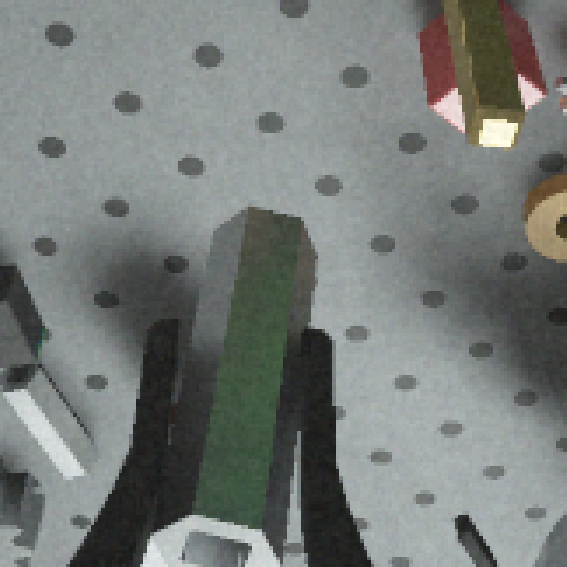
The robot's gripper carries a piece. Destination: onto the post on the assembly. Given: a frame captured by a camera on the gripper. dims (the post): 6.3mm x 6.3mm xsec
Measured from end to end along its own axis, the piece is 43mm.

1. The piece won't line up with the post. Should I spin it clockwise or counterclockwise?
Spin it 6° counterclockwise.
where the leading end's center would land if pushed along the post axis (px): (266, 233)
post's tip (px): (498, 133)
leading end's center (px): (266, 240)

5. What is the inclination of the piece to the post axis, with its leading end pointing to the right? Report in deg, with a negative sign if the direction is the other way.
5

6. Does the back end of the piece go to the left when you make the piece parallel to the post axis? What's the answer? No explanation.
no

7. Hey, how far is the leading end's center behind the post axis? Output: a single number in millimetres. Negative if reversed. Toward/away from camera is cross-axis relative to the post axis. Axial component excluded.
15.5

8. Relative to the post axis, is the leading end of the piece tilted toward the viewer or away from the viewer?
toward

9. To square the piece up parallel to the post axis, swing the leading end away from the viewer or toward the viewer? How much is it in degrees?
2° away
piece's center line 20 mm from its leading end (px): (246, 367)
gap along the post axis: 1.3 mm
